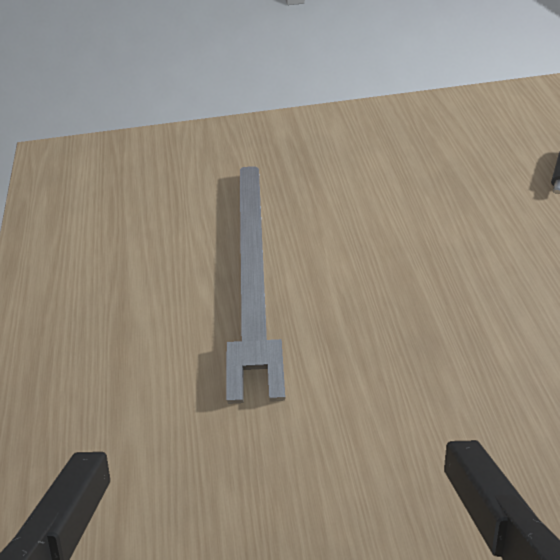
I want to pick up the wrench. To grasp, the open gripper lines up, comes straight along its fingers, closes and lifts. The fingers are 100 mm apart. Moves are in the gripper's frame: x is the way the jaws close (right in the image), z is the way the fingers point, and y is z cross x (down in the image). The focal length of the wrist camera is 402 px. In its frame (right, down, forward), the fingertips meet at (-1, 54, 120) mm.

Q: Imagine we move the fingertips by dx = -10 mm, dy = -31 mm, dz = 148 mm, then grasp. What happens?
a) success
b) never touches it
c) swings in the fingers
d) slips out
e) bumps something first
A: a

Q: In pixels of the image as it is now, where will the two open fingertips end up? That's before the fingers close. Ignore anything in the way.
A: (177, 260) and (335, 256)

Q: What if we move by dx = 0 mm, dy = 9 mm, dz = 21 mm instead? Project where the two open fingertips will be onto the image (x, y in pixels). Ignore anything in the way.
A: (135, 448) and (417, 439)

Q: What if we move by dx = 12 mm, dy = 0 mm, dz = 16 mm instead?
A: (164, 431) and (459, 422)

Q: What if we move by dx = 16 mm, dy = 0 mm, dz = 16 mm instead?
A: (175, 432) and (471, 423)

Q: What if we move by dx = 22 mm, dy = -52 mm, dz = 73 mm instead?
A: (210, 248) and (436, 243)

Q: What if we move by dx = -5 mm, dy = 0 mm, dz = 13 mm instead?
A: (108, 438) and (411, 429)

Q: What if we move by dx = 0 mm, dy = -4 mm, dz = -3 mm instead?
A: (103, 463) and (450, 453)

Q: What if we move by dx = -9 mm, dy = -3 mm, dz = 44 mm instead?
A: (129, 383) and (378, 376)
